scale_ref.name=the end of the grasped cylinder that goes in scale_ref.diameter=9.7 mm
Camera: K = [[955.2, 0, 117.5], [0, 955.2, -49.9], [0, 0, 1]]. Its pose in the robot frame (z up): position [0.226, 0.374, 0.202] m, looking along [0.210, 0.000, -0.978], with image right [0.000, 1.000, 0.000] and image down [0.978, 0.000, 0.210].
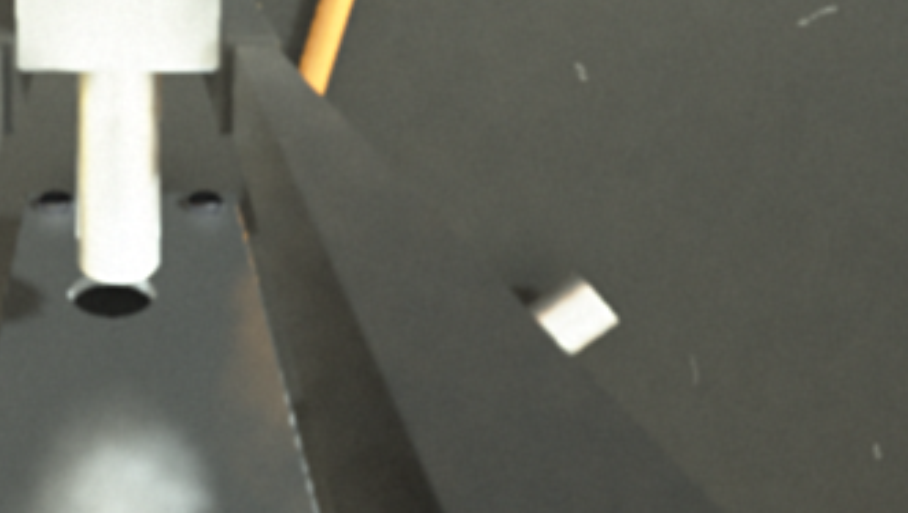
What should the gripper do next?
Swing the grasped cylinder's rear end 2° away from the camera, pivoting on its tip. Move the grasped cylinder 0.7 mm left and 13.7 mm away from the camera. Then push it straight in.
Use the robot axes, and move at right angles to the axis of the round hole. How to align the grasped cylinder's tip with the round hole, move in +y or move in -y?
-y
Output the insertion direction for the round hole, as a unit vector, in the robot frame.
[1.00, 0.00, 0.00]
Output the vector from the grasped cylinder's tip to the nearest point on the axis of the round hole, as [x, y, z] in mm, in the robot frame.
[0.0, -0.8, -13.7]
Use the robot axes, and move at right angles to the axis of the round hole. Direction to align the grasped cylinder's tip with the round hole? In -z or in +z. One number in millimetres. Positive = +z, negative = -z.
-13.7
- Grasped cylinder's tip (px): [117, 258]
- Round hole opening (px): [112, 293]
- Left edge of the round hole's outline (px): [70, 293]
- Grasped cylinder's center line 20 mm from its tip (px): [117, 105]
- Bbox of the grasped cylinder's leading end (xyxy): [77, 237, 157, 282]
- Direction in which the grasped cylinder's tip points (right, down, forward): [0.00, 0.97, 0.25]
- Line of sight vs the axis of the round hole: 58°
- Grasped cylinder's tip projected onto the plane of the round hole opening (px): [117, 355]
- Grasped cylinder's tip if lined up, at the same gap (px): [112, 205]
